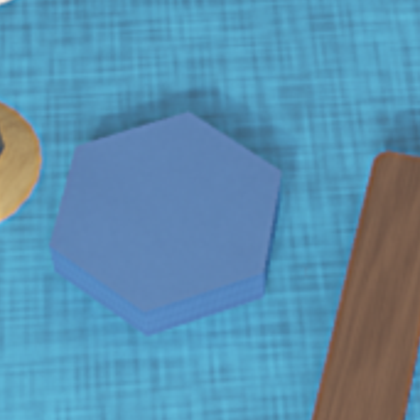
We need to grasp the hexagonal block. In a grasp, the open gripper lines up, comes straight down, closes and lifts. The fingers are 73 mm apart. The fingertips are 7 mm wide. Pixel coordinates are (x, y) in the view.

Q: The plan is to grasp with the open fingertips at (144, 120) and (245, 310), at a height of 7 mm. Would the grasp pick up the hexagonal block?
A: Yes
